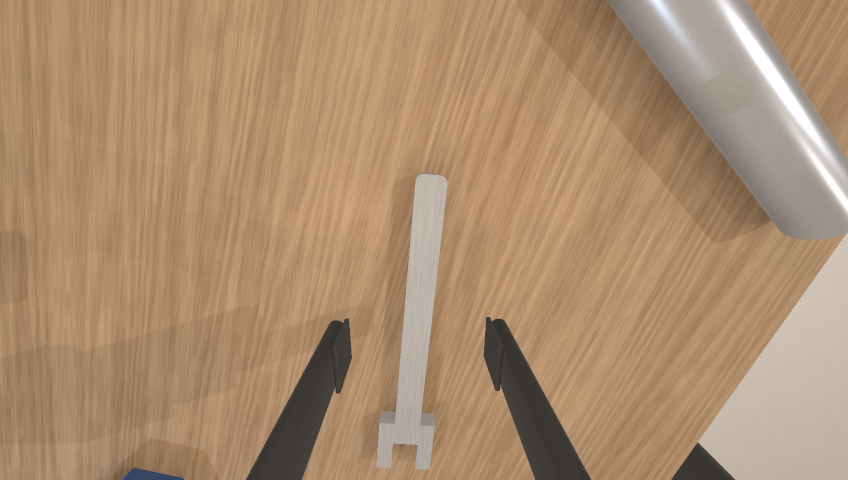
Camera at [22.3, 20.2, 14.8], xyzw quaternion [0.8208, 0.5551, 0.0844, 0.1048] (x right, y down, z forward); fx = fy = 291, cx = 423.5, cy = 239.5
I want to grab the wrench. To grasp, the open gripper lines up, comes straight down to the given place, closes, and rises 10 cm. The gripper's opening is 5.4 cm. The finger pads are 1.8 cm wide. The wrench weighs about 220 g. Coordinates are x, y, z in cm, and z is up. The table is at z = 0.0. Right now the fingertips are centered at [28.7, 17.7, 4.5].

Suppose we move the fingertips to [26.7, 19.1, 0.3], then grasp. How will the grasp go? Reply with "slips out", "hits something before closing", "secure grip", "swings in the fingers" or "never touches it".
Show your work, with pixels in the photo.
Open fingertips: [377, 250] and [480, 250]
Their height above the table: 0.3 cm
Way in: clear.
The fingers overlap it by 0.5 cm from their tips.
Width at the pads: 1.6 cm
Once gripped, the pads press on it head-on.
Weight: about 220 g
Center of mass: [414, 351], 6.0 cm horizontally from the middle of where it's gripped
The pads can hold that.
Answer: secure grip
